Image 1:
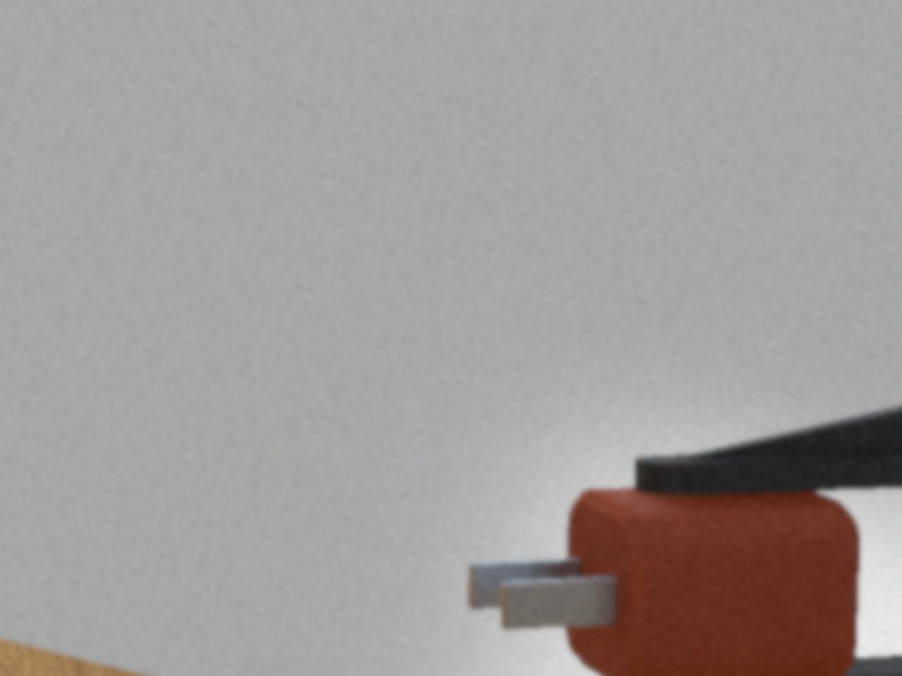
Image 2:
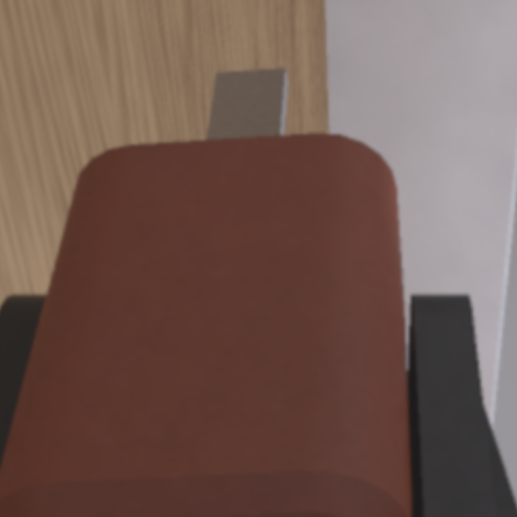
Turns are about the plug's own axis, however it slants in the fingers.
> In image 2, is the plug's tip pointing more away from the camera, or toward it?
away
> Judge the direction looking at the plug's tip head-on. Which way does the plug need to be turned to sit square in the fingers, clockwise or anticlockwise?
anticlockwise
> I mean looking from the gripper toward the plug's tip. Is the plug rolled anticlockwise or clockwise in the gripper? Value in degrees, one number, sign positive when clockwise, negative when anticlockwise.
-4
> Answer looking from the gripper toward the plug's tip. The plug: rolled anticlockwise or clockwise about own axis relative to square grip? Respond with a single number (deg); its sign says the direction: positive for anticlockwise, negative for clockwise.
+4
